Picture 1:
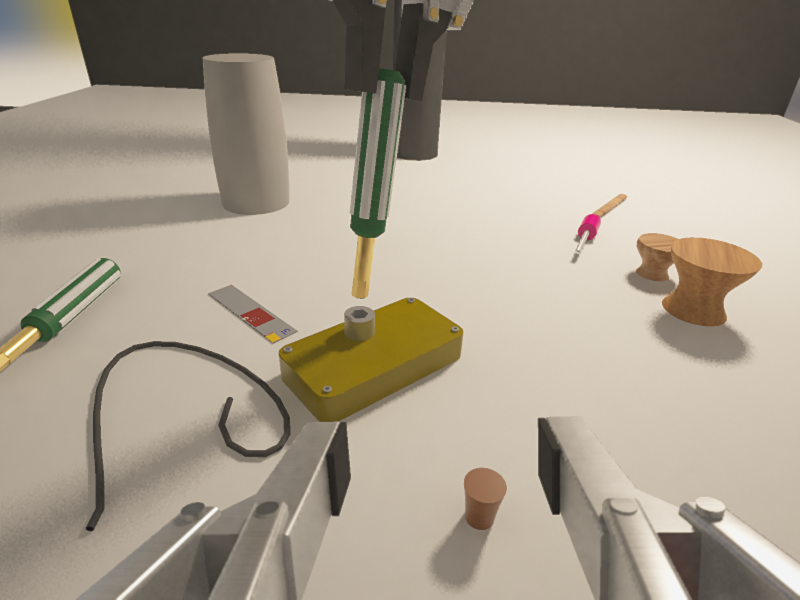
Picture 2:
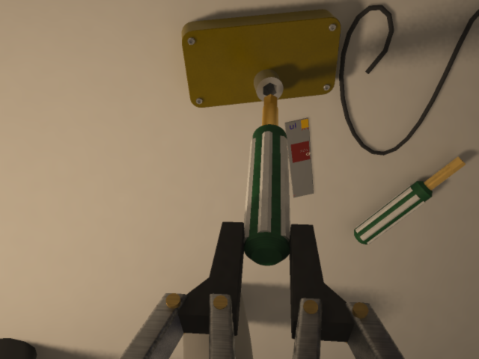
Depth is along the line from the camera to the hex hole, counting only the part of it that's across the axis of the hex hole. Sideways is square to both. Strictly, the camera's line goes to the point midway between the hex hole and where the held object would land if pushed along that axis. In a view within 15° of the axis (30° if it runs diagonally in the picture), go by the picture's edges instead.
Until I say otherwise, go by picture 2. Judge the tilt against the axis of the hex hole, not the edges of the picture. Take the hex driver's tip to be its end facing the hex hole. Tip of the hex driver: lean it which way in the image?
Left
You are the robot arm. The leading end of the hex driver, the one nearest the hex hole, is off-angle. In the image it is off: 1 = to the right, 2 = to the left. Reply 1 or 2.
1
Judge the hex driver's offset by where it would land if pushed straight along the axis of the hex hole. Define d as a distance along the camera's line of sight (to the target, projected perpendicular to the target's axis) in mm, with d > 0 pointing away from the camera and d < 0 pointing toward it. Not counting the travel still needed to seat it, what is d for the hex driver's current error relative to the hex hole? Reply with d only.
1
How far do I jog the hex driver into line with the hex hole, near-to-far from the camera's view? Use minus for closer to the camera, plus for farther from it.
-1 mm
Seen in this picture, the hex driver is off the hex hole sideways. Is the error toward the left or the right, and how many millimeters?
Toward the left, 2 mm
